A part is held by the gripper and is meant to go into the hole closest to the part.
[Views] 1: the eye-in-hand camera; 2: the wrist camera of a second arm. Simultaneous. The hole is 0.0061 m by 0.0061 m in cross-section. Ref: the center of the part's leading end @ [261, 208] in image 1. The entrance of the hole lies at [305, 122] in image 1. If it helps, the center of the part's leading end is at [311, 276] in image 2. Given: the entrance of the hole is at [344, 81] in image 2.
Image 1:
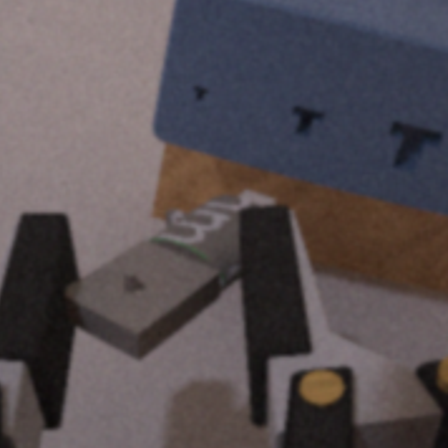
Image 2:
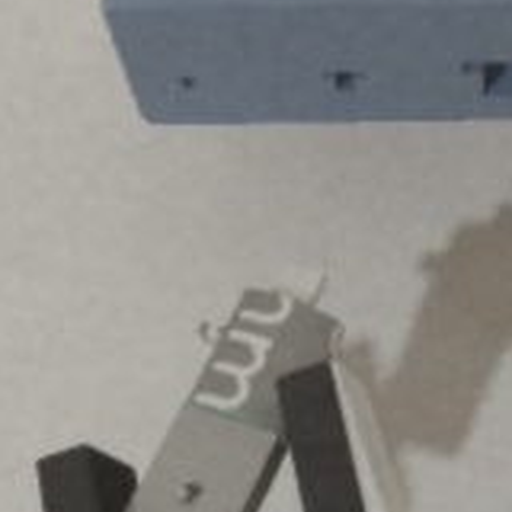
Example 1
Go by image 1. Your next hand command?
Tilt the part's tail end 24° to the right, pivoting on its tip. Turn it 13° clockwise, as seen from its tail end. Shift the part 4.0 mm to the right and 2.1 mm toward the viewer. Then guide it straight in.
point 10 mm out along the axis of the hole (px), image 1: [299, 149]
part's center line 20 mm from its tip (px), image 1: [188, 262]
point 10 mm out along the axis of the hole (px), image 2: [343, 147]
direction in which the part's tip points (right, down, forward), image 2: [0.37, -0.79, 0.48]
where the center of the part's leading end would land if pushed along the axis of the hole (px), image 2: [317, 89]
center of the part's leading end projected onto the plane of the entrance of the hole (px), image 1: [284, 127]
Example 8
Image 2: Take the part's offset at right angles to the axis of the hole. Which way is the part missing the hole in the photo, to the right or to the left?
It's missing it to the left.
